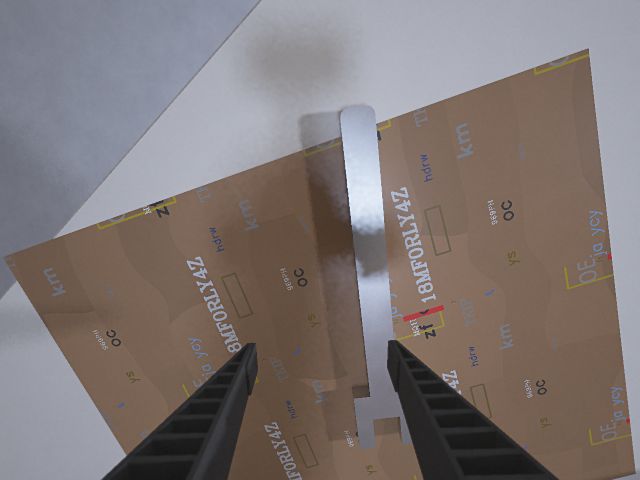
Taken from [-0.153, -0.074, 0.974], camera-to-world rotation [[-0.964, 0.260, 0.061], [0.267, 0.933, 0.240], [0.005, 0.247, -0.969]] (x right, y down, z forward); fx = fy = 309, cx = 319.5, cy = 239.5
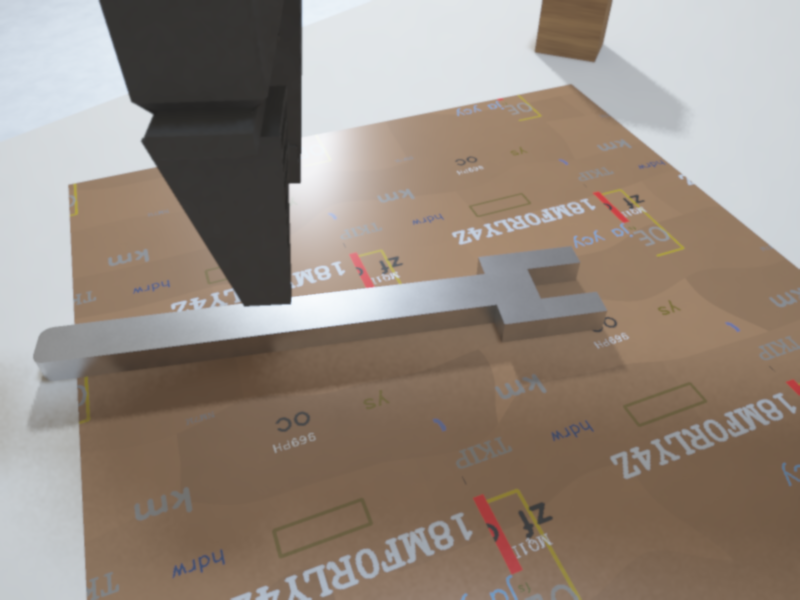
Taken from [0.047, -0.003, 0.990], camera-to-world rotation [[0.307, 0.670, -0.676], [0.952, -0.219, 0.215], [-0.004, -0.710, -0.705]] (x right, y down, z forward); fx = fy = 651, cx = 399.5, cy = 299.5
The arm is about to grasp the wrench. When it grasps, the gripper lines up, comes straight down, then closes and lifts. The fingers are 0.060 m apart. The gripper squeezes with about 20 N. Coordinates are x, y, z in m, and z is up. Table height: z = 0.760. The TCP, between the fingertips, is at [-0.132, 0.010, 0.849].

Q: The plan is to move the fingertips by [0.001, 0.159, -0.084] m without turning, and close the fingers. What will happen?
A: The fingers miss it, and close on air.
